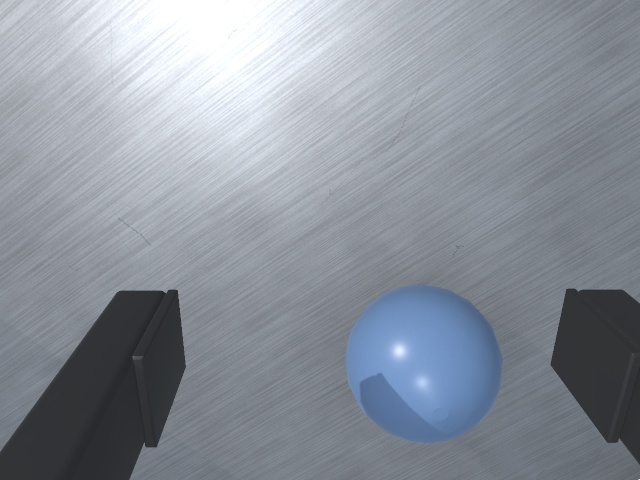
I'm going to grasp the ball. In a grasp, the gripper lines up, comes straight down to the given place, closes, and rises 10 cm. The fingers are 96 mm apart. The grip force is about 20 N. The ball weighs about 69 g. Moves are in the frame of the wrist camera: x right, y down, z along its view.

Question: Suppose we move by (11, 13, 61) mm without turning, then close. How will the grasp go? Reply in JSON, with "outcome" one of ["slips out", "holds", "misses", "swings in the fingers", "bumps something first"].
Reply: {"outcome": "holds"}

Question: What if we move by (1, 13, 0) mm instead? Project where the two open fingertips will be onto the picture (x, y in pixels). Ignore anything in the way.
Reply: (185, 380) and (561, 377)

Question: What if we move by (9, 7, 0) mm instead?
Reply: (217, 357) and (591, 355)

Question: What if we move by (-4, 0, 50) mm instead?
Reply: (210, 304) and (482, 303)
